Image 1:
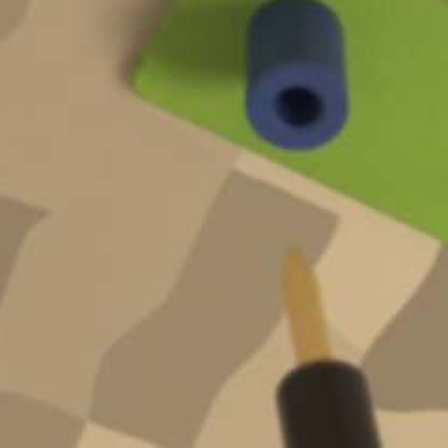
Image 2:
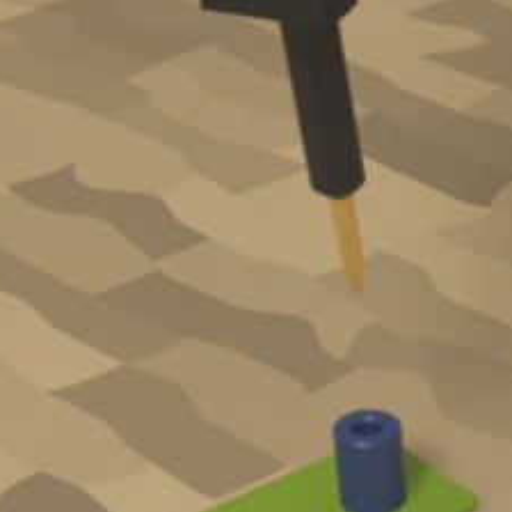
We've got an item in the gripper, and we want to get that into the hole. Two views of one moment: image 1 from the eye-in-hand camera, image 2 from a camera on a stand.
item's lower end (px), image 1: [291, 244]
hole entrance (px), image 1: [297, 109]
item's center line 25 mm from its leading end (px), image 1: [326, 415]
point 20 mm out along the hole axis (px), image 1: [300, 216]
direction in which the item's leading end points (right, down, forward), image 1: [-0.19, -0.74, 0.65]
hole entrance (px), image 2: [366, 426]
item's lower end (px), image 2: [359, 295]
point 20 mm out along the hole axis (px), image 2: [357, 324]
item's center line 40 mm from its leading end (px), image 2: [319, 79]
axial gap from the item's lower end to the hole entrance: 25.1 mm
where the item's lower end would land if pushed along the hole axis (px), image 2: [370, 423]
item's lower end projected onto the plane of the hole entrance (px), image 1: [288, 107]
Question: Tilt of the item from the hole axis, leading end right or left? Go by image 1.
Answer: left
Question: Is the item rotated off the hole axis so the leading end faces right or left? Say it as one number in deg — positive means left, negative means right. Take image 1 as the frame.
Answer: +7
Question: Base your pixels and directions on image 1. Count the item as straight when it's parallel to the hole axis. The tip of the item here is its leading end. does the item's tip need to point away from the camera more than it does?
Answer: yes
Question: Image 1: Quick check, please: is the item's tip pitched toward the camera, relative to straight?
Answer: Yes
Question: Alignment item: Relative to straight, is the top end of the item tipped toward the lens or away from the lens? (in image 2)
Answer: The top end is tipped 5° toward the lens.
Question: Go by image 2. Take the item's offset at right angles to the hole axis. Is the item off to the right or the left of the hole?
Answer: It's off to the right.
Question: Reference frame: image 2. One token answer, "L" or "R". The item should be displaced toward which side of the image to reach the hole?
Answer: L
